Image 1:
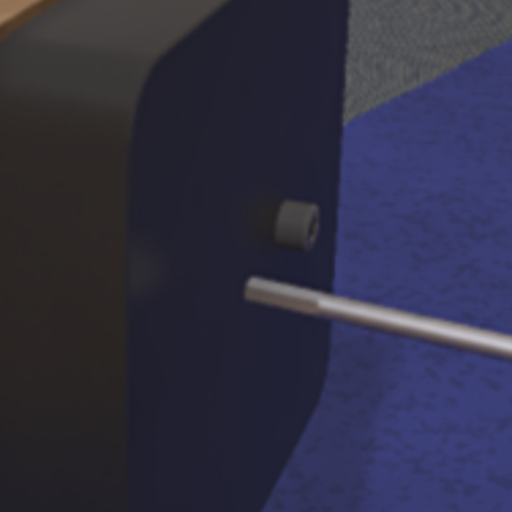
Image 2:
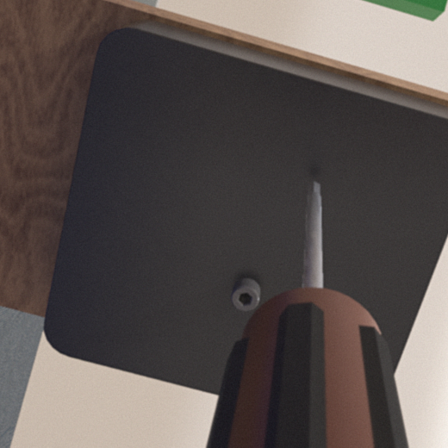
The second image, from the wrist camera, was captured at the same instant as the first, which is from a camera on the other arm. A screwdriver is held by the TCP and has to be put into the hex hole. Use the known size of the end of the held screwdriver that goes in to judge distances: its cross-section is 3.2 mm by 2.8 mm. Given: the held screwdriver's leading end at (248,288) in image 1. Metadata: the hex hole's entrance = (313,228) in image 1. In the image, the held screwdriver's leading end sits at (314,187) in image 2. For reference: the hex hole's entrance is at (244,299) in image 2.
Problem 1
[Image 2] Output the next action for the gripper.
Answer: Swing the screwdriver's rear end 4 degrees away from the camera, pivoting on its tip. Roll it 16 degrees clockwise, as seen from its rear end. Move the screwdriver 13.6 mm left and 32.4 mm away from the camera. Then slide it straight in.
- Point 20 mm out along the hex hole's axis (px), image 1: (440,249)
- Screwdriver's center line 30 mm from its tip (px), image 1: (472,340)
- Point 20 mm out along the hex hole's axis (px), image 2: (237,339)
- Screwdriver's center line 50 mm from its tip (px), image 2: (313,259)
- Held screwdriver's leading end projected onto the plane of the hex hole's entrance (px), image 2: (314,185)
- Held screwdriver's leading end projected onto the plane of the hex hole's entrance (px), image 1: (238,287)
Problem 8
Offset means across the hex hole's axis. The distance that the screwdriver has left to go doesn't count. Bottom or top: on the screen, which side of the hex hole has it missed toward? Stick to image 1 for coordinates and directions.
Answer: bottom
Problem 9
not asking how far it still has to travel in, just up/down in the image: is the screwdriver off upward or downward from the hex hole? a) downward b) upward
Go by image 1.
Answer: a
